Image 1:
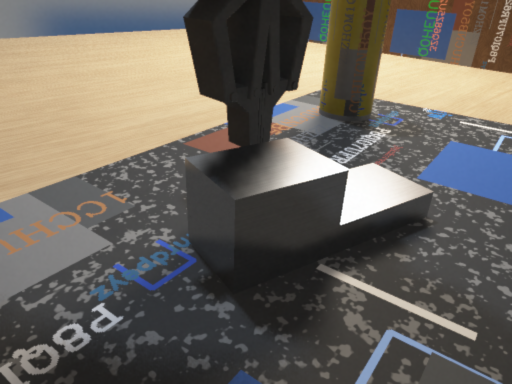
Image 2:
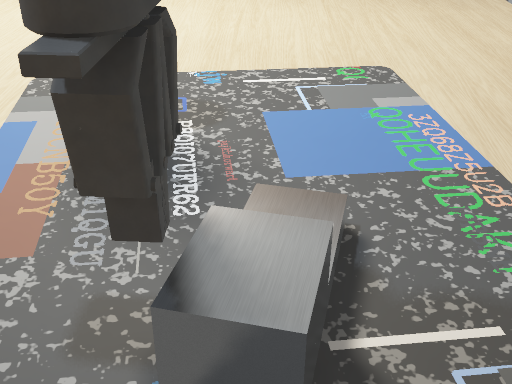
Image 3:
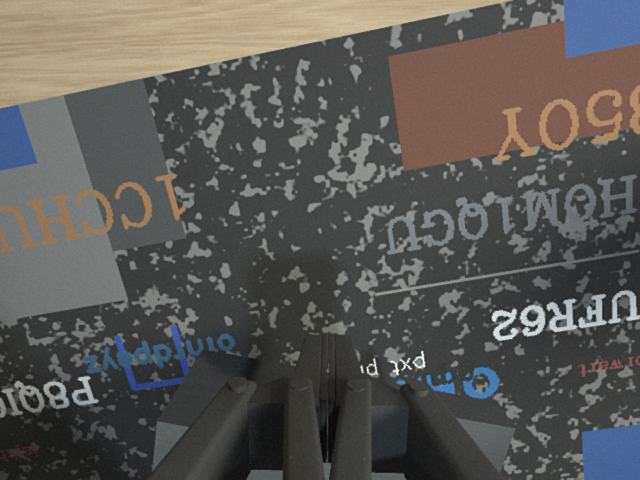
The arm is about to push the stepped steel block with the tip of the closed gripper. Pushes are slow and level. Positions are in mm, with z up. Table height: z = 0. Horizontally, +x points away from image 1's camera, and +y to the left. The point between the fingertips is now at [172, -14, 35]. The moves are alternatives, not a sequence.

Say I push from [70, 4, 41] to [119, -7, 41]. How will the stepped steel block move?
It slides, and turns clockwise by about 15° (seen from above).

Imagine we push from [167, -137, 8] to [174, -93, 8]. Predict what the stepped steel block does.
It slides, and turns counterclockwise by about 15° (seen from above).

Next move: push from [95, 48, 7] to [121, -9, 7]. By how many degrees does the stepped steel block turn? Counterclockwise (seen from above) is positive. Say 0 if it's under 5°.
0
